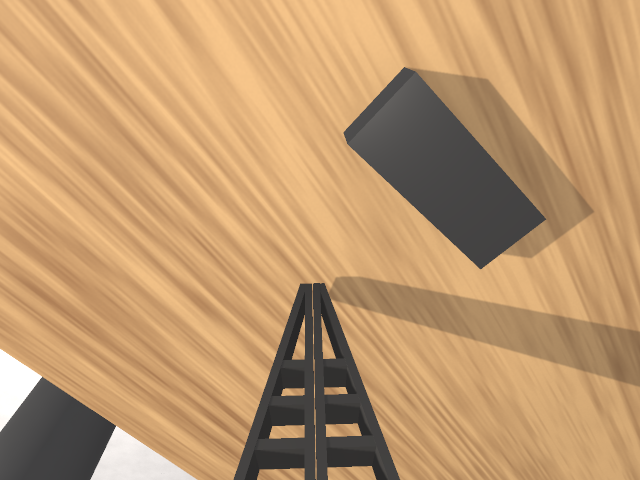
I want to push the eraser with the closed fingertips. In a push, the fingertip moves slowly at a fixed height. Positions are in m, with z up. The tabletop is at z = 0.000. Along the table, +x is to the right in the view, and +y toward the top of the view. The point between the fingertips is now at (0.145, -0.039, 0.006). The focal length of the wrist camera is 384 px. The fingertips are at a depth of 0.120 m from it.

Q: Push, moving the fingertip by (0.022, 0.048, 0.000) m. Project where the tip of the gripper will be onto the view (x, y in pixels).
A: (399, 140)

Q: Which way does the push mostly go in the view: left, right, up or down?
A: up

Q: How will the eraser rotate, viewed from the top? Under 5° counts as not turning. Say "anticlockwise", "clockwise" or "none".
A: clockwise
